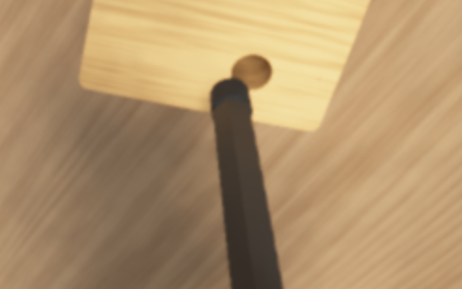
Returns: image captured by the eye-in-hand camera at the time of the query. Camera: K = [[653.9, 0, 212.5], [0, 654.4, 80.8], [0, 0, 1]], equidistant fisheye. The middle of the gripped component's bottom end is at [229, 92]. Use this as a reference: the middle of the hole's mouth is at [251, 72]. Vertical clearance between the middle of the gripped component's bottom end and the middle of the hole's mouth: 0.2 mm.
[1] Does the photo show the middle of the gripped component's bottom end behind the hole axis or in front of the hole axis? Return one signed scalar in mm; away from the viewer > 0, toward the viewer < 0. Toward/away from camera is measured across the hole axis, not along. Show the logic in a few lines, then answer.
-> Leading end at [229, 92], hole at [251, 72]
Gap along the axis ≈ 0.2 mm
Pushed straight in, it lands at [229, 92]
Its miss has a component of 15.8 px away from the viewer
Scale that way ≈ 3.36 px/mm
Offset = 15.8 / 3.36 = 4.7 mm
So: 4.7
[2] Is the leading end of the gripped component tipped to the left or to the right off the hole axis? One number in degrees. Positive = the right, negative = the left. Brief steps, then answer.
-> Leading end at [229, 92]
50 mm back along its center line: [249, 231]
If it were straight, that would be at [248, 230]
The difference has a component of 1.3 px to the right
At about 5.18 px/mm, that's 1.3 / 5.18 = 0.3 mm
Its back end leans asin(0.3 / 50) = 0° that way
So: 0
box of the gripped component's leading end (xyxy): [213, 79, 245, 106]
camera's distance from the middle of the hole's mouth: 16.4 cm
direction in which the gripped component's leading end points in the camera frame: [-0.06, -0.52, 0.85]
